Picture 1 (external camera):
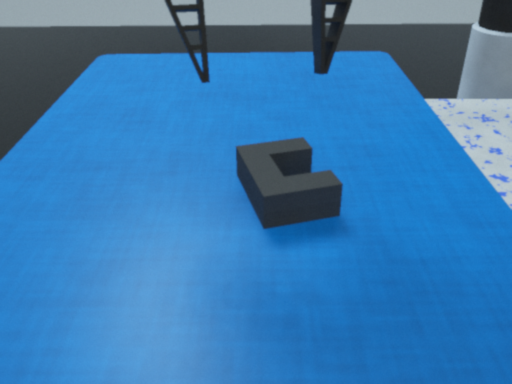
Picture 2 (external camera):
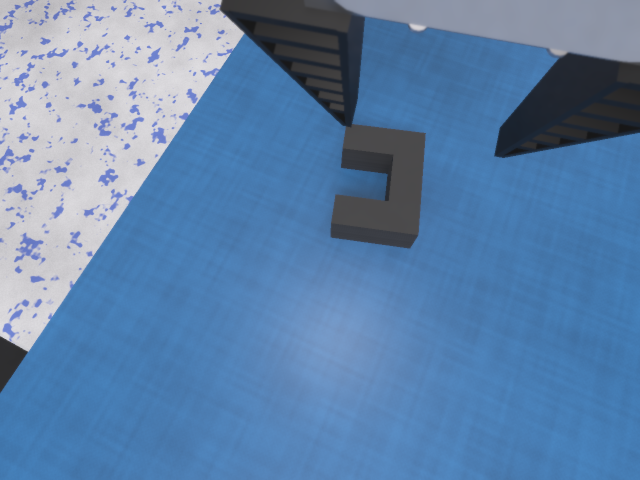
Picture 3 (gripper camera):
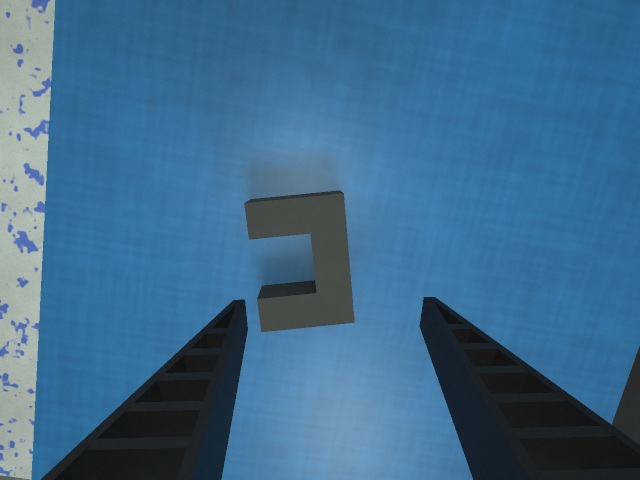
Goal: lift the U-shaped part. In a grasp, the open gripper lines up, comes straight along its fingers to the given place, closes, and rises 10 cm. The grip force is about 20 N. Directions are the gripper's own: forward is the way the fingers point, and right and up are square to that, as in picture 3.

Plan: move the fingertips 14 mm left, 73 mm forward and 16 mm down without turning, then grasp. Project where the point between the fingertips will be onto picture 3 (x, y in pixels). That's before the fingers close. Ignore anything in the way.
[301, 259]

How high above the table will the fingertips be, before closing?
10 mm

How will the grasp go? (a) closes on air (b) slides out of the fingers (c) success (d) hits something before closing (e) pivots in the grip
c

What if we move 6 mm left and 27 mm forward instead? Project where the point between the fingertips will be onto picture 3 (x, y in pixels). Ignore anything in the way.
[316, 277]

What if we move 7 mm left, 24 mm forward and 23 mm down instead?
[314, 322]
